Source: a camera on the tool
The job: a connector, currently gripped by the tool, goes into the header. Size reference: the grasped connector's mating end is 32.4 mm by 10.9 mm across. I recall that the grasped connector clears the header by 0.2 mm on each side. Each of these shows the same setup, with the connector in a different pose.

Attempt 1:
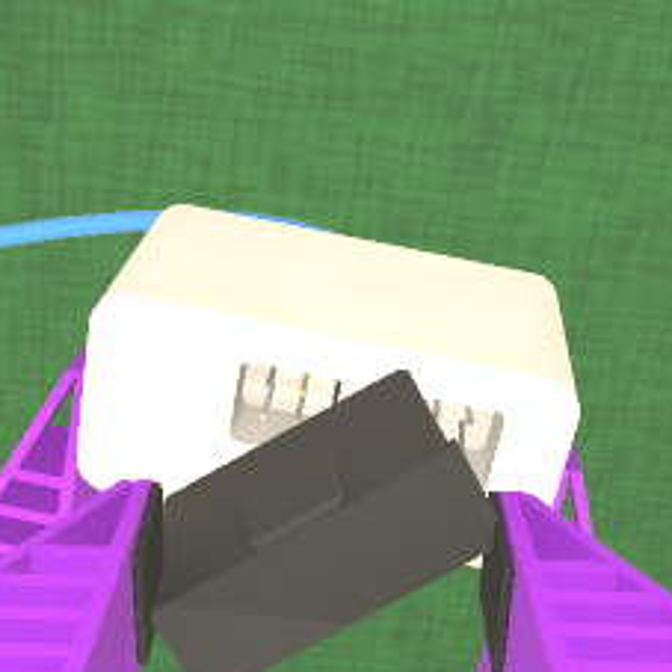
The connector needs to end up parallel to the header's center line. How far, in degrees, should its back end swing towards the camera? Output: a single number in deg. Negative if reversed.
-8.5
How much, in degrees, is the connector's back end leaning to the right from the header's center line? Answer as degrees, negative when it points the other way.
10.0
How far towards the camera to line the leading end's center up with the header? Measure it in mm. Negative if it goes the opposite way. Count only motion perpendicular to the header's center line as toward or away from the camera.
2
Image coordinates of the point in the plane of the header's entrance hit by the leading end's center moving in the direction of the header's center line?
[312, 432]
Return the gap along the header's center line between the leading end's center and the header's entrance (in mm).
10

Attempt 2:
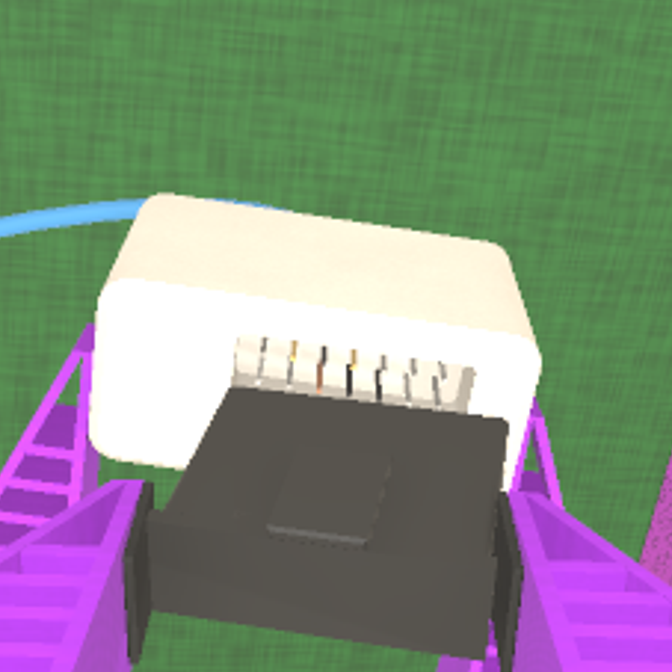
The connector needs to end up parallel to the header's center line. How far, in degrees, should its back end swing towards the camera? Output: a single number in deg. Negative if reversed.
4.0
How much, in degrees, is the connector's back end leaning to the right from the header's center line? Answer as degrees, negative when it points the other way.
-10.8
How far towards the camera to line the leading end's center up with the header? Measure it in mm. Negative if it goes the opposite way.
-6
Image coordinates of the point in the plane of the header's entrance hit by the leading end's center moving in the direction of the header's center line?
[361, 343]
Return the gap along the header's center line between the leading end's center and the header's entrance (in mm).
27

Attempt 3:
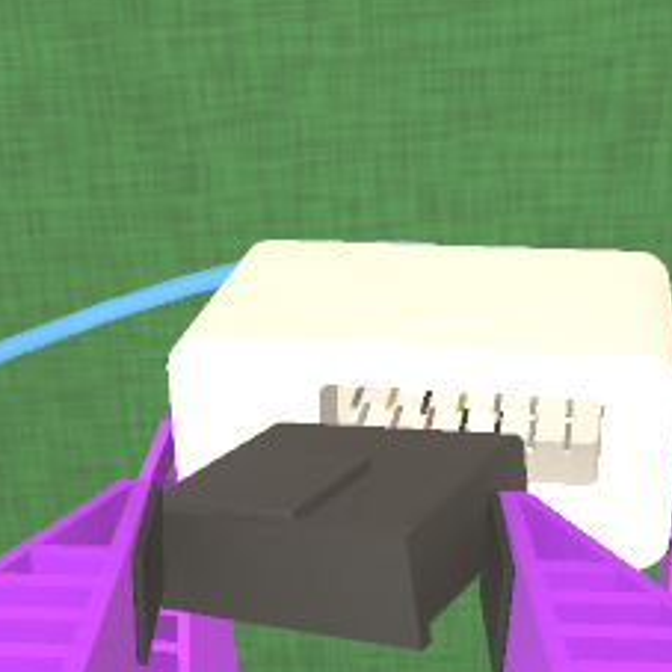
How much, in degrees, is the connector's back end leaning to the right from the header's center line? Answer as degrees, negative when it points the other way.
-20.9
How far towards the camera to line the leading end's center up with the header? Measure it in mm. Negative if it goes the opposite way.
3
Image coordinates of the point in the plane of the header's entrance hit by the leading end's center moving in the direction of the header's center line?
[404, 446]
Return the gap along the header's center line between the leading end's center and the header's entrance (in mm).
6

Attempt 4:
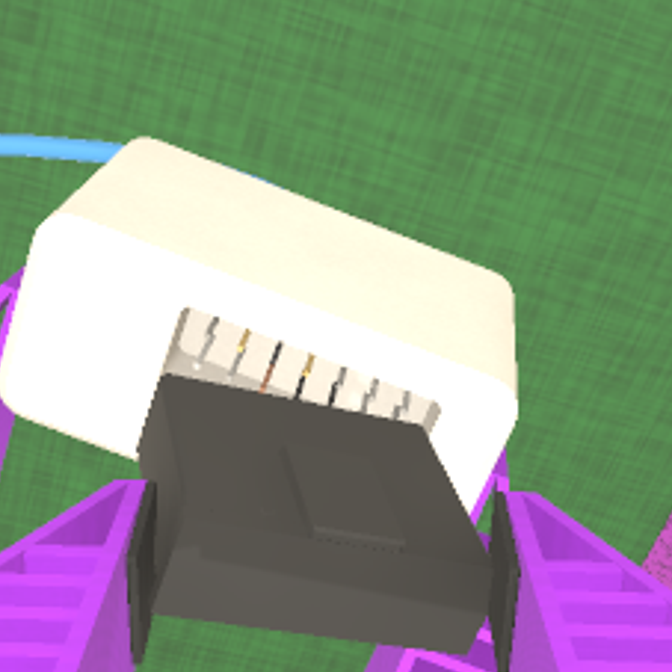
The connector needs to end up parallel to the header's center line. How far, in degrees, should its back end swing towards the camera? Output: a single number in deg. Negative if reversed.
0.7
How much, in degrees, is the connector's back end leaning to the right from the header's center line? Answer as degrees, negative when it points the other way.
20.2
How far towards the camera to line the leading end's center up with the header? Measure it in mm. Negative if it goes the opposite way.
2
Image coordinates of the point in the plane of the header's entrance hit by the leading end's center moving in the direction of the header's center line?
[292, 412]
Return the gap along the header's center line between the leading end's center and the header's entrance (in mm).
7

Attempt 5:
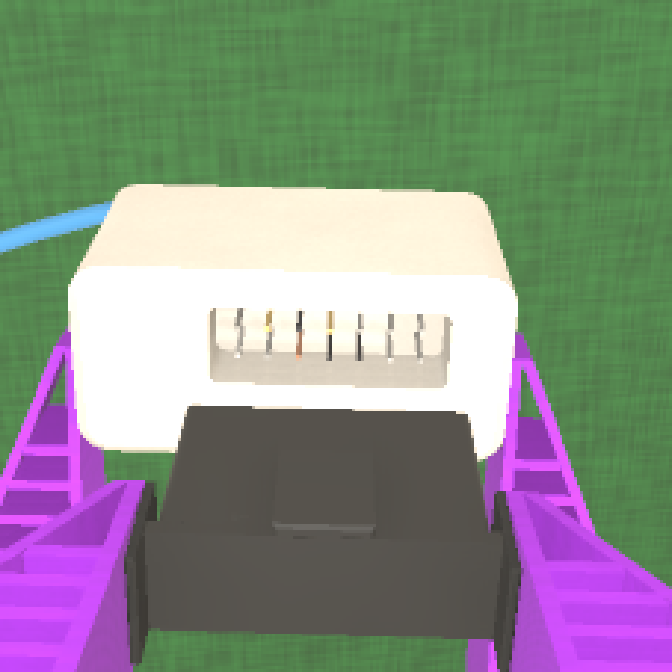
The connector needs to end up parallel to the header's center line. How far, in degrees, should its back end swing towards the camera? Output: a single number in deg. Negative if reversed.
0.0
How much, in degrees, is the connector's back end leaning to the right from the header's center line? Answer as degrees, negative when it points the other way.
0.0
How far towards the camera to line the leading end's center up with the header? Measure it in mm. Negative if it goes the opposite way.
0
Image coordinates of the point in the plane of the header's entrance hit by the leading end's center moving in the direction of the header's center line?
[329, 349]
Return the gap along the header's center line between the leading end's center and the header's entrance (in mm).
28

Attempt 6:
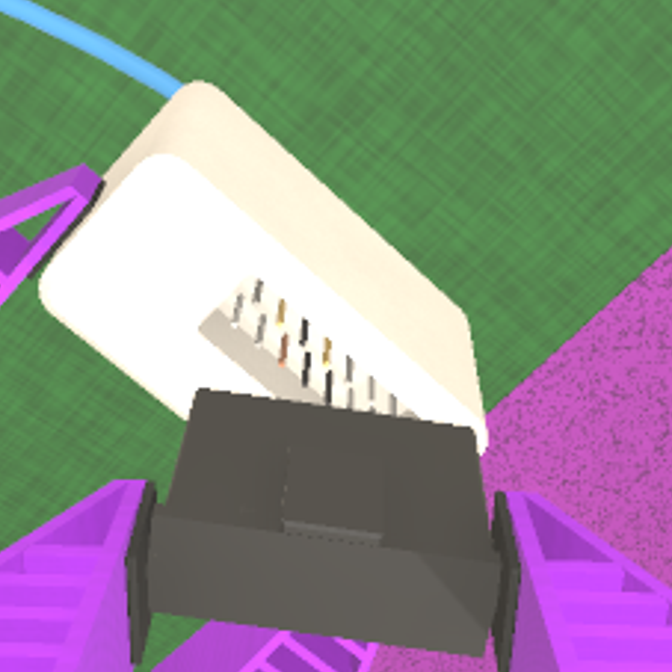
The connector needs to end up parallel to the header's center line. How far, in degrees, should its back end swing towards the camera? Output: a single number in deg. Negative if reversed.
0.0
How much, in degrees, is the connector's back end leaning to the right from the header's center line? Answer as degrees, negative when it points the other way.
0.0
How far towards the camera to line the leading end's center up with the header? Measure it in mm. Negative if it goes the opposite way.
-3
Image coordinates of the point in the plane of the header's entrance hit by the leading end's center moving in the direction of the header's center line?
[334, 360]
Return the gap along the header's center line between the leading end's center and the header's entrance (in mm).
23

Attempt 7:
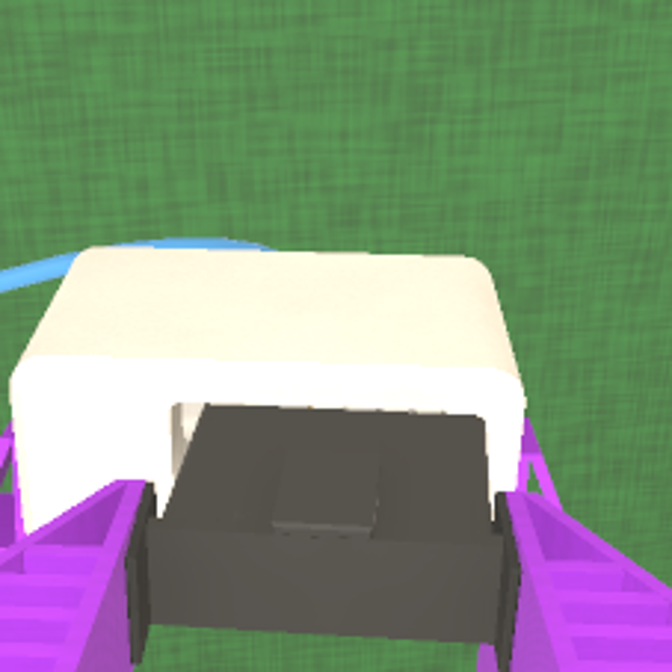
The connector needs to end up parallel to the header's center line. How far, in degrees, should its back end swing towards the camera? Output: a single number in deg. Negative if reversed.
-0.1
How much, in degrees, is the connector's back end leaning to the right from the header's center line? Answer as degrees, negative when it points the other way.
-4.0
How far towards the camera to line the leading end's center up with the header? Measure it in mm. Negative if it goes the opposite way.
-2
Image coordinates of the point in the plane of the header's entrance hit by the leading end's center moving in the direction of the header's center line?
[342, 437]
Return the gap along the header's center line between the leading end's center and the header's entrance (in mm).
3
